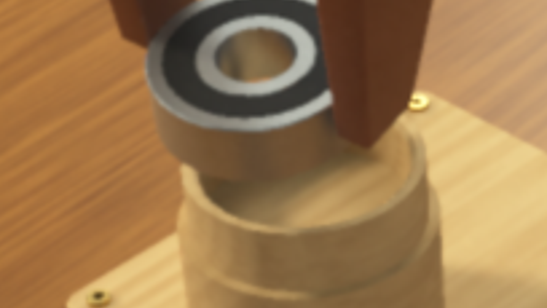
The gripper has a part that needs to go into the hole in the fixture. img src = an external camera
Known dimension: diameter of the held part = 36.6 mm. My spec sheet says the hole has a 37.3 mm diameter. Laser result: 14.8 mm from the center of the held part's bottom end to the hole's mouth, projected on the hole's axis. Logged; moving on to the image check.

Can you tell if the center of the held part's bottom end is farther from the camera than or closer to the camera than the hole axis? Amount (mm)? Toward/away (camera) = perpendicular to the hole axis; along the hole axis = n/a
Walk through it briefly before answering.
Leading end at (263, 105), hole at (304, 159)
Gap along the axis ≈ 14.8 mm
Pushed straight in, it lands at (269, 176)
Its miss has a component of 13.8 px closer to the camera
Scale that way ≈ 3.37 px/mm
Offset = 13.8 / 3.37 = 4.1 mm
So: closer, 4.1 mm

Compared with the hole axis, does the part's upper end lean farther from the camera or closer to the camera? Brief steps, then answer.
Leading end at (263, 105)
10 mm back along its center line: (256, 61)
If it were straight, that would be at (258, 56)
The difference has a component of 4.5 px closer to the camera
At about 3.29 px/mm, that's 4.5 / 3.29 = 1.4 mm
Its upper end leans asin(1.4 / 10) = 8° that way, so its leading end points farther from the camera
So: closer

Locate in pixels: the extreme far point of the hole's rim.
(298, 99)

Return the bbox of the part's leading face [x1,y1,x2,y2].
[154, 34, 370, 181]

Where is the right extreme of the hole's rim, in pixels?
(411, 149)

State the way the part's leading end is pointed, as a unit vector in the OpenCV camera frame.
[0.02, 0.72, 0.70]

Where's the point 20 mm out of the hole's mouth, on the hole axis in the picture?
(296, 63)
